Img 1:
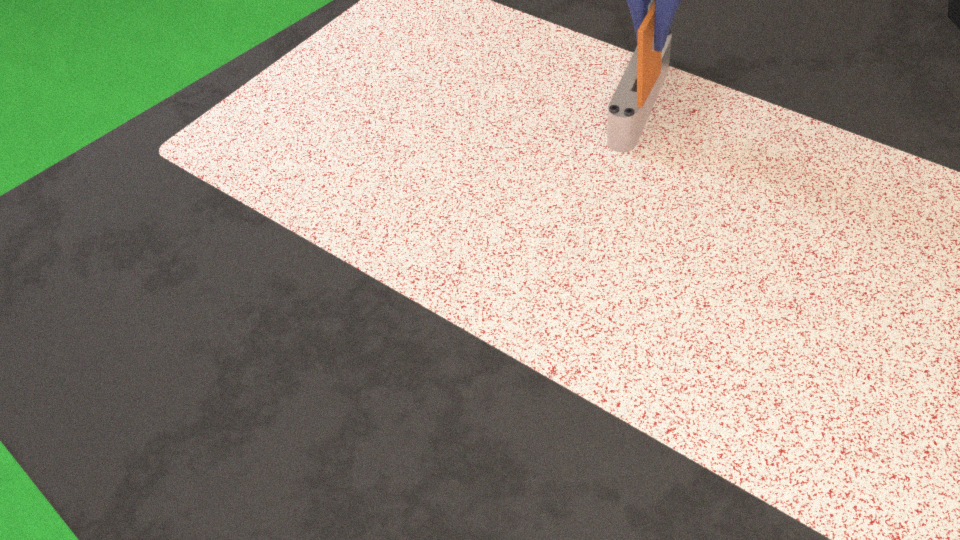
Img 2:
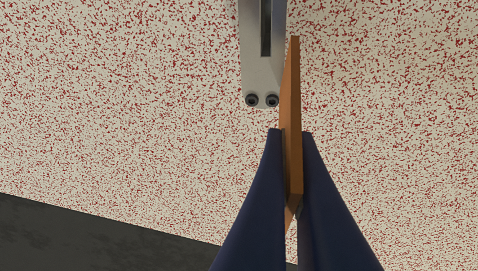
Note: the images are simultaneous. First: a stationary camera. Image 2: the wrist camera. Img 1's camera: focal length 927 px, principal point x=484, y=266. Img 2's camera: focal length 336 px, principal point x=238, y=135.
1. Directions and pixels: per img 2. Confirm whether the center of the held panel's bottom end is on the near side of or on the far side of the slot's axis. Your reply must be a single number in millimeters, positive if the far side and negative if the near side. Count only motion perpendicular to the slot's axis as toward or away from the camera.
16.6

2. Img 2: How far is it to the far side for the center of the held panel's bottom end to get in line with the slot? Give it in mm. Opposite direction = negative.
-16.6

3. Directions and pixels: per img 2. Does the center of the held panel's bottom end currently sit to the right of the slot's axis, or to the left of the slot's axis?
Right

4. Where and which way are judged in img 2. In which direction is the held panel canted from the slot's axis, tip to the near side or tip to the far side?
Near side

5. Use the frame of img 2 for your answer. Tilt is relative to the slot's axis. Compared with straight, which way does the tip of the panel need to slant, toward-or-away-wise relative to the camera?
Away from the camera

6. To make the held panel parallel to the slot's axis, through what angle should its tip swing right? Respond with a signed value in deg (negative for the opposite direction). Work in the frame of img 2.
2

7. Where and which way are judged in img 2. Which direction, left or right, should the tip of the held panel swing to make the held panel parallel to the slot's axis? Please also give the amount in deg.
Right, 2°

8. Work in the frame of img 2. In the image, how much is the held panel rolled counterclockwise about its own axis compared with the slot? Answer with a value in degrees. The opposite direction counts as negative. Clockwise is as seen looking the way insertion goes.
-7
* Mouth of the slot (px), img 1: x=640, y=76
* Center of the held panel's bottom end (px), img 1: x=648, y=89
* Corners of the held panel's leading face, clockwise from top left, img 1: x=655, y=71, x=660, y=72, x=641, y=108, x=636, y=106
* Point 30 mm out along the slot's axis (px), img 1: x=643, y=38
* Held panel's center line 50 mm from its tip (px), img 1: x=650, y=35
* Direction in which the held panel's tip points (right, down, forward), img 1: [0.14, 0.47, 0.87]
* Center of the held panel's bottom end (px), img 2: x=288, y=65
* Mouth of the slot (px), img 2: x=265, y=21
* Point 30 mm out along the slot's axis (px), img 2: x=260, y=52
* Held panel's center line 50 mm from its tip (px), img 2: x=287, y=162
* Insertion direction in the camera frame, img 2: [0.13, -0.62, 0.77]
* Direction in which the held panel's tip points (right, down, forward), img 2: [0.10, -0.78, 0.61]
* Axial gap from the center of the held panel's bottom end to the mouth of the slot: 4.7 mm
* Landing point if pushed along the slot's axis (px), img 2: x=288, y=60
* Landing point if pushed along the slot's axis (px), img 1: x=648, y=95
